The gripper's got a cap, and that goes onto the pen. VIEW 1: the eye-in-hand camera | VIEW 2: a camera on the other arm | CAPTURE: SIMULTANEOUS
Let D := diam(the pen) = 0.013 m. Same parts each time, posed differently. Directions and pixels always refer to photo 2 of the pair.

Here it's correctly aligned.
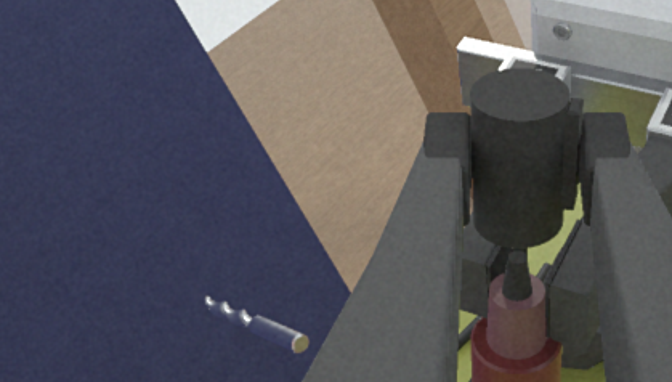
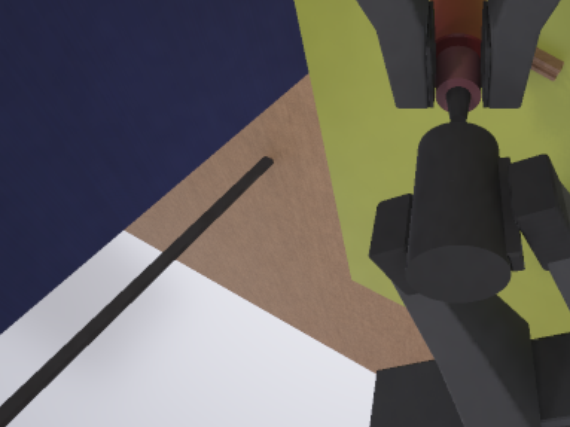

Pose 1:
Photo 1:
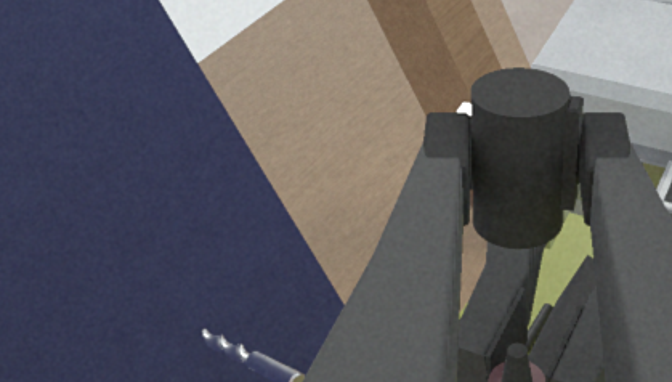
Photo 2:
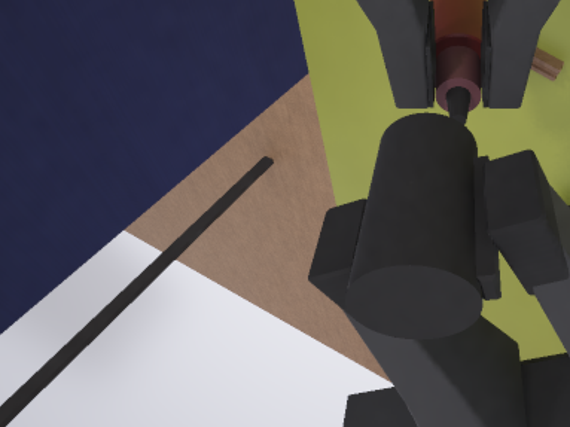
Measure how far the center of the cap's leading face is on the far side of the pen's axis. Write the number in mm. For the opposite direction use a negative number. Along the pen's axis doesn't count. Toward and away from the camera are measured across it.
-12.3

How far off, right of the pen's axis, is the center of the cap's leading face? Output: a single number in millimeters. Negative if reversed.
-5.9

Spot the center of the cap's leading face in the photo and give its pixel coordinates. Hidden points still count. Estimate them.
(428, 149)

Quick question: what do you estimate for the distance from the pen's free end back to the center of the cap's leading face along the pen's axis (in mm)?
21.9

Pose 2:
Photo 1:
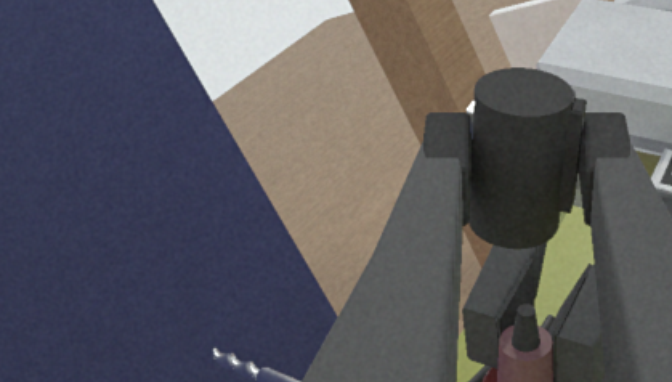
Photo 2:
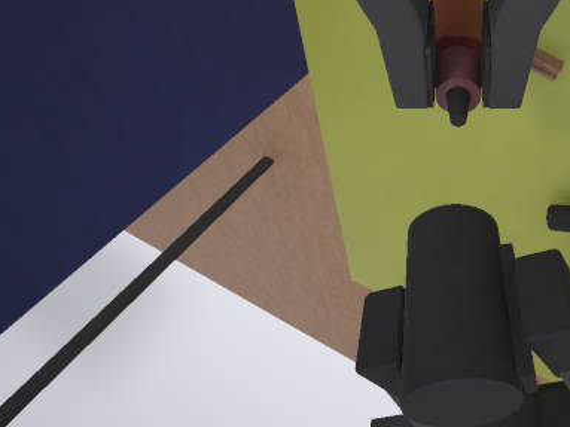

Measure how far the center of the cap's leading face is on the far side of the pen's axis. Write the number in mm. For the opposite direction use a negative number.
+5.3

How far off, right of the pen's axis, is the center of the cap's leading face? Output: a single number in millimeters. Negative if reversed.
-1.0

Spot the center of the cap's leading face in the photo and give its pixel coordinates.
(453, 232)

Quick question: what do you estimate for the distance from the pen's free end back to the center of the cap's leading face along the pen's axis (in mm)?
27.1
